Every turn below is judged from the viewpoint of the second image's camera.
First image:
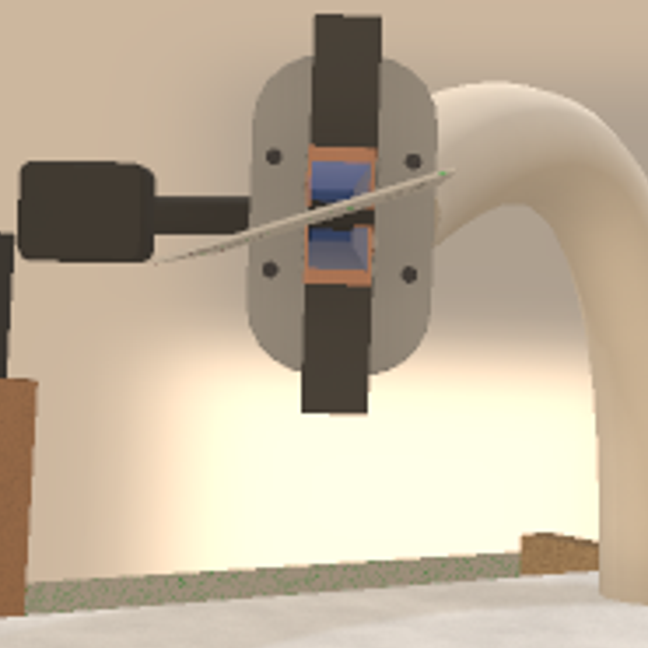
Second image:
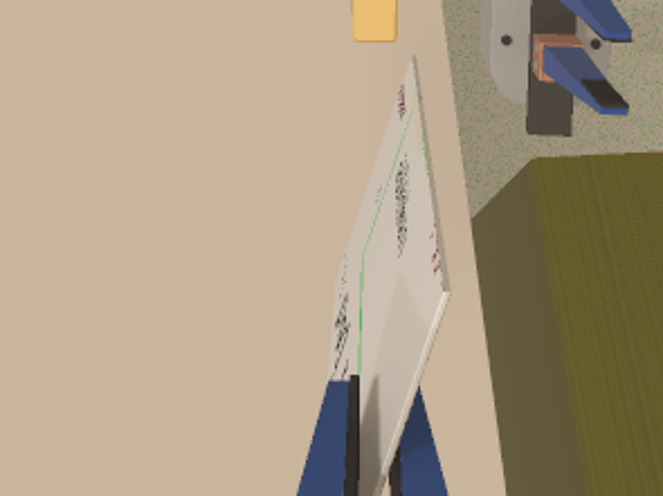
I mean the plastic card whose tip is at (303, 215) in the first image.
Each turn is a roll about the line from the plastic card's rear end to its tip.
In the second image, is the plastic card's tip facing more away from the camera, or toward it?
away

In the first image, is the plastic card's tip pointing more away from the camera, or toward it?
toward

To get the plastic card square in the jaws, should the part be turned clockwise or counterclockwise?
counterclockwise
